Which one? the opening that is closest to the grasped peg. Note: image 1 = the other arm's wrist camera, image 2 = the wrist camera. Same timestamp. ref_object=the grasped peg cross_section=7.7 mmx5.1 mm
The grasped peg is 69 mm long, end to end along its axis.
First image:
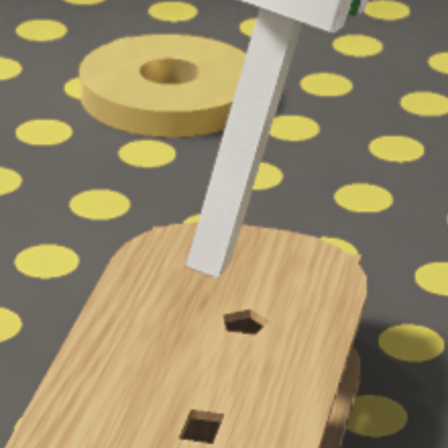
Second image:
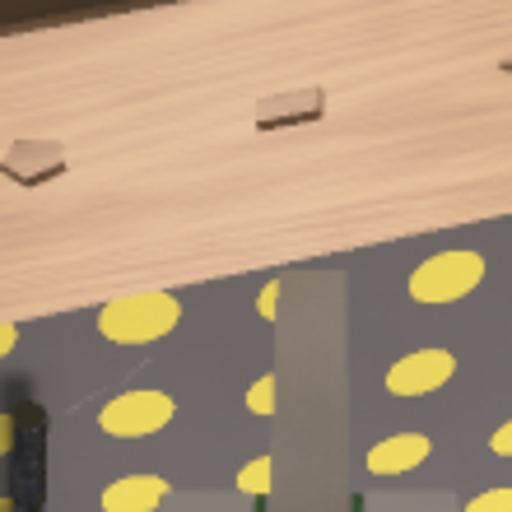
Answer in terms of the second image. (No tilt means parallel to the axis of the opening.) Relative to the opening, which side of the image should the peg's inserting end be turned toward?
Left

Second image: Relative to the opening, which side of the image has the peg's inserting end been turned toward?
Right

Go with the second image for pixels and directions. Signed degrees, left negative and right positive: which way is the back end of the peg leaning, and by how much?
-12°

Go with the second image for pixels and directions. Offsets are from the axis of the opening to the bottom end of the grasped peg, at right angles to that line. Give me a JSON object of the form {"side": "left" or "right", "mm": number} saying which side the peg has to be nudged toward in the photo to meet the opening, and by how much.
{"side": "right", "mm": 4.1}

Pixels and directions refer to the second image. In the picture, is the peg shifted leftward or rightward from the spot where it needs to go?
It's shifted leftward.

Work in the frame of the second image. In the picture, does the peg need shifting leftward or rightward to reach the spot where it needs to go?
It needs shifting rightward.

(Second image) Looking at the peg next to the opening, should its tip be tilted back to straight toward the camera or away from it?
Its tip should be tilted back toward the camera.
